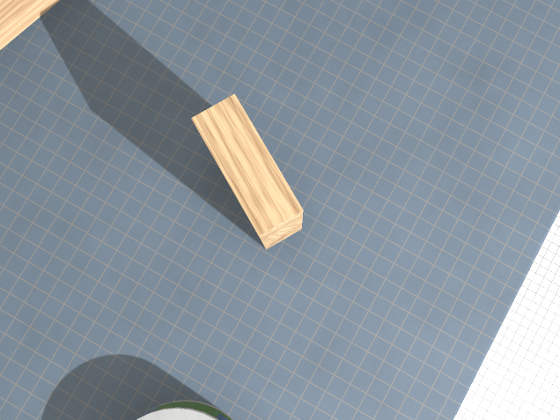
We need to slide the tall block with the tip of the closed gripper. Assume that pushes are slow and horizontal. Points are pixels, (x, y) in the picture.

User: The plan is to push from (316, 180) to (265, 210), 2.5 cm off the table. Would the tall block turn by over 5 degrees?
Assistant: Yes
